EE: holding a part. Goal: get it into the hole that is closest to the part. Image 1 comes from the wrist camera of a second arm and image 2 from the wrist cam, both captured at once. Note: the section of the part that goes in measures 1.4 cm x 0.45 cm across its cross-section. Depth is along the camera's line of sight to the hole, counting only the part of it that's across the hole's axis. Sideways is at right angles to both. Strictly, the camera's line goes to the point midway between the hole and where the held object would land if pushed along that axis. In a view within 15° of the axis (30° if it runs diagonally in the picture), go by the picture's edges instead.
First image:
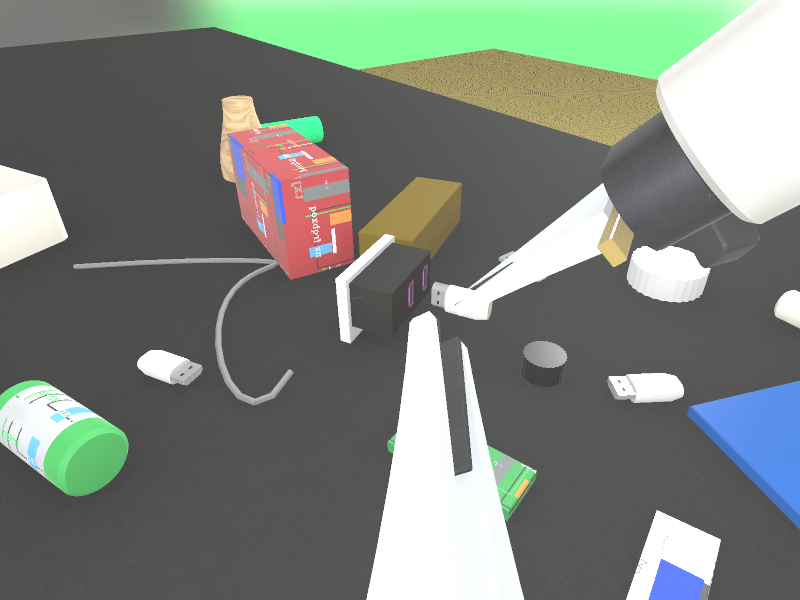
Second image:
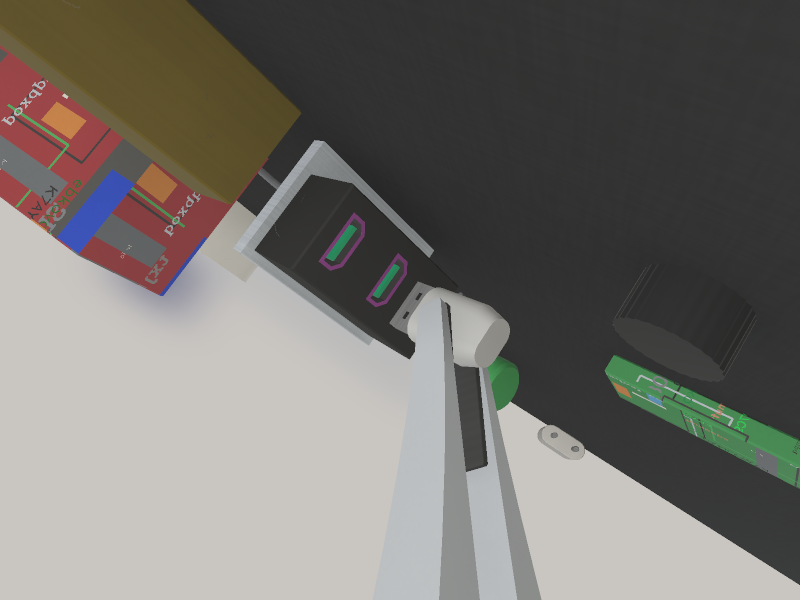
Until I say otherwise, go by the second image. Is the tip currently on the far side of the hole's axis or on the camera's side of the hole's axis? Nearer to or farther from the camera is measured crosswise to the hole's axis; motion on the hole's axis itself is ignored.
camera's side

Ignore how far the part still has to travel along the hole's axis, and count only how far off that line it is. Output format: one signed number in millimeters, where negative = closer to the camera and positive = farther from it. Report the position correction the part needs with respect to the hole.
1

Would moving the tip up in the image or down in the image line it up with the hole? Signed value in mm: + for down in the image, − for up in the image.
-4

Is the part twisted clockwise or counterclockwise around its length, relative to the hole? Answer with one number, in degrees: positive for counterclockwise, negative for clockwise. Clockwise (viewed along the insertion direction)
-1
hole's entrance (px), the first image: (410, 294)
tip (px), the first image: (432, 294)
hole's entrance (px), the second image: (389, 282)
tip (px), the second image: (407, 306)
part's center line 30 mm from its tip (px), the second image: (482, 338)
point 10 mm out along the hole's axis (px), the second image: (409, 290)
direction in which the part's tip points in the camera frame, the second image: [-0.59, -0.23, 0.77]
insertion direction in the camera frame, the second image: [-0.58, -0.25, 0.77]
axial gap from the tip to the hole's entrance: 14 mm
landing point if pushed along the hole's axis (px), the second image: (381, 293)
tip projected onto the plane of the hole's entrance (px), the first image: (410, 288)

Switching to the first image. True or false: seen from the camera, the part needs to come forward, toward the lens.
False

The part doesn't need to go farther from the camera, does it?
Yes, it does.
